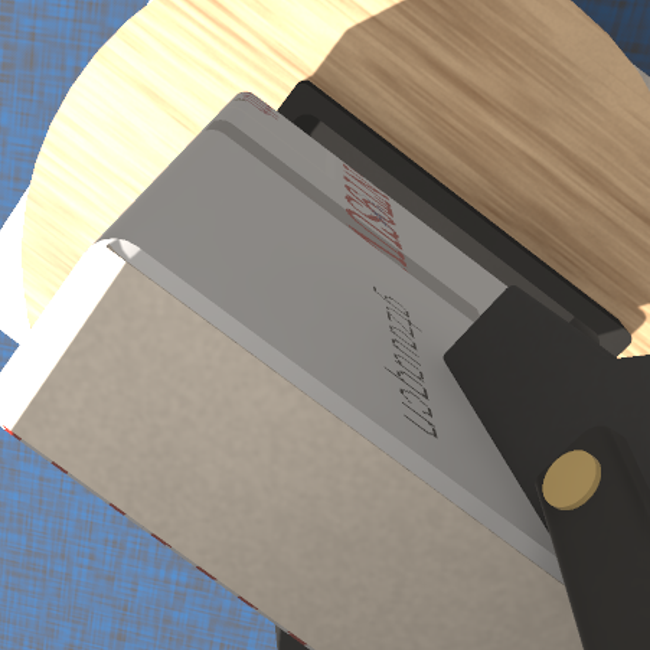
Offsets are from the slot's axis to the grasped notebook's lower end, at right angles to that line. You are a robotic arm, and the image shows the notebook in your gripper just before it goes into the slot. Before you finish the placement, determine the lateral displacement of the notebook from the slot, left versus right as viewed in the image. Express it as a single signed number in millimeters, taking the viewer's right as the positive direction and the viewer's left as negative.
-9.5 mm
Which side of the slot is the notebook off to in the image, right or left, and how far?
Left, 9.5 mm
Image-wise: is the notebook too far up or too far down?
Too far up
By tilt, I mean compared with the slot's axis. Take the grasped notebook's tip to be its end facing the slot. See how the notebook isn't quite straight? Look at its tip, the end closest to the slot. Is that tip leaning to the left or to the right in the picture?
Left
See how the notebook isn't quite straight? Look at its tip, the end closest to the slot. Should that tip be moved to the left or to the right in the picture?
Right
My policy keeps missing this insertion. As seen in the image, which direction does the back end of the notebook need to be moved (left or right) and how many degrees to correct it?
Left, 2 degrees
